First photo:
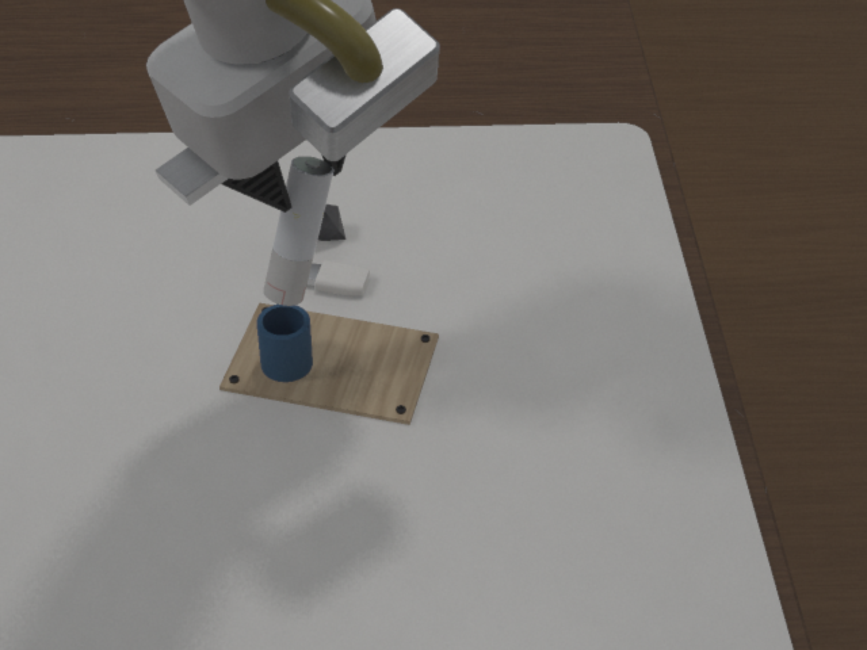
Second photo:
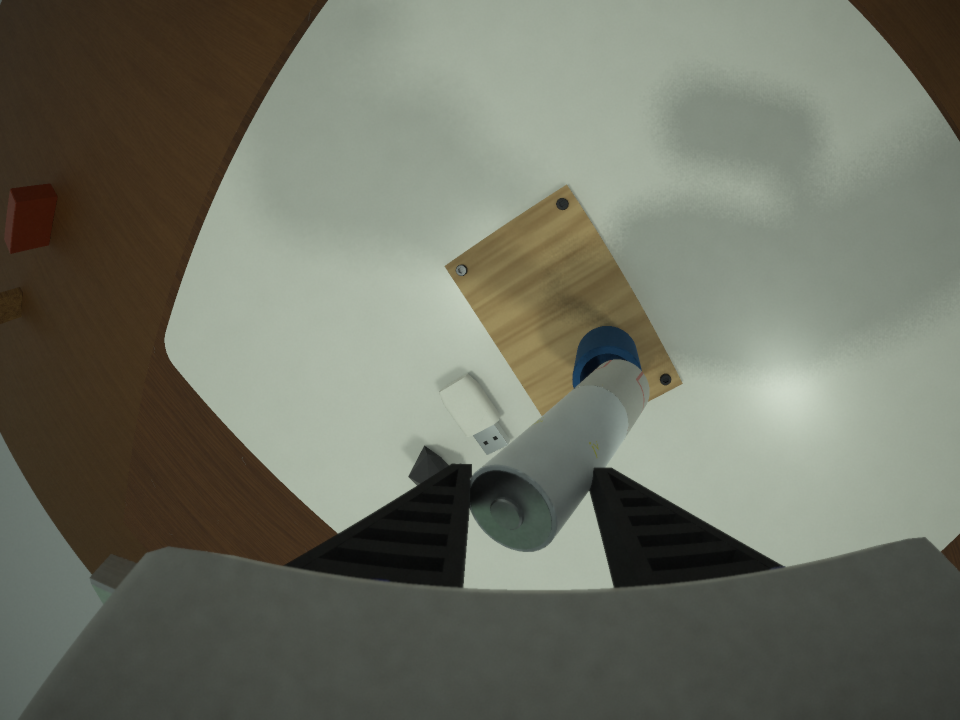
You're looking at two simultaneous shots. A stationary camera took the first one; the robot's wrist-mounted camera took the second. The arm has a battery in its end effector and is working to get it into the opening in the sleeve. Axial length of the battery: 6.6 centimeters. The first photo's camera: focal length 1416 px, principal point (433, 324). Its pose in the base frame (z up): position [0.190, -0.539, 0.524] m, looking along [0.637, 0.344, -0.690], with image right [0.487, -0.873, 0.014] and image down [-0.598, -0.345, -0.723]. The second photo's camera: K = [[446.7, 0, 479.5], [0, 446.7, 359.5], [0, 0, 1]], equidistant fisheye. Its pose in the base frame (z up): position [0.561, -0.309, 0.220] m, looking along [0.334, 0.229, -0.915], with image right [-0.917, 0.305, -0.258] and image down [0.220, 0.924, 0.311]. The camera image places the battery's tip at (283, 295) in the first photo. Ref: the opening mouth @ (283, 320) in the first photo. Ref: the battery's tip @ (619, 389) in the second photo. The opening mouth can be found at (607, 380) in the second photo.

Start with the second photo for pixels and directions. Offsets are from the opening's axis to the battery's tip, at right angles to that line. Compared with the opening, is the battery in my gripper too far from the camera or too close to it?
It's too close to the camera.

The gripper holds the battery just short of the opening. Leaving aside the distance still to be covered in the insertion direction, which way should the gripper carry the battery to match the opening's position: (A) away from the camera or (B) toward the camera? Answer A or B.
A

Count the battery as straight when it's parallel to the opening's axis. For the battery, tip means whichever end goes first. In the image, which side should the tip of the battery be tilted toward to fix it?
Left

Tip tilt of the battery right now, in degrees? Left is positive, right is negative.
-18°

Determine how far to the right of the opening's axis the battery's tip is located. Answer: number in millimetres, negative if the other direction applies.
3.8

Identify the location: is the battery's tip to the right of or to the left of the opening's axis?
right
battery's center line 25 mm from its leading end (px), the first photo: (294, 246)
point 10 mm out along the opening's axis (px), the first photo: (282, 304)
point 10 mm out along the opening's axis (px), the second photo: (607, 391)
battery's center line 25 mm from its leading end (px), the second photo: (590, 422)
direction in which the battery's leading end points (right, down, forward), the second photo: [0.55, -0.27, 0.79]
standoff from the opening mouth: 21.6 mm
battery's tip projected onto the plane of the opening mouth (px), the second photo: (617, 365)
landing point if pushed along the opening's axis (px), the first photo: (286, 330)

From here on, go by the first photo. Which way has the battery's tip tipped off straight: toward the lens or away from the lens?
Toward the lens, by 11°.

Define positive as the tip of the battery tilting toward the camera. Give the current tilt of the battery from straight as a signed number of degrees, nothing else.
11
